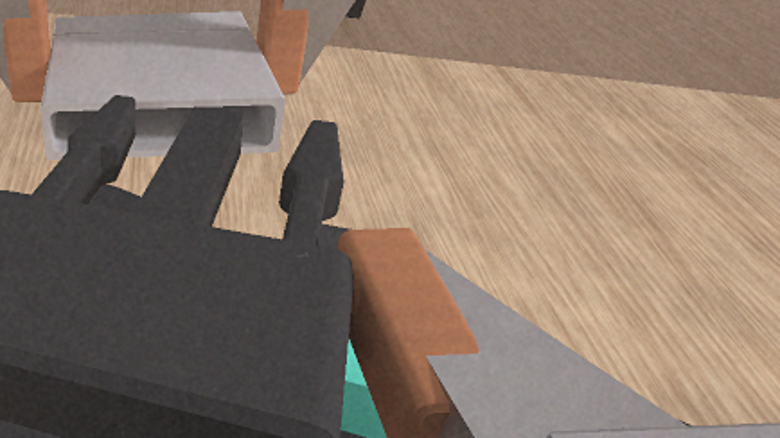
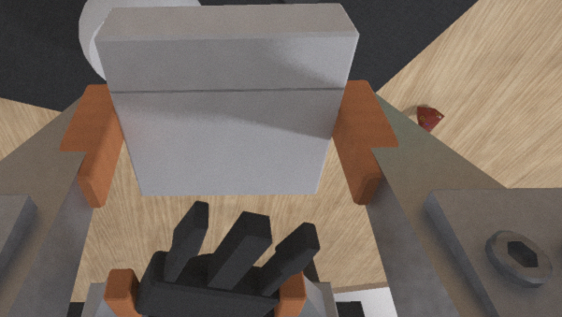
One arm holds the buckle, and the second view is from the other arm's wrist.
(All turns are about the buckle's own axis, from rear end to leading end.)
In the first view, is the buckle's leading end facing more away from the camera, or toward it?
away
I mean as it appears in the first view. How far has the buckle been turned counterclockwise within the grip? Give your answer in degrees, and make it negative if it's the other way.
0
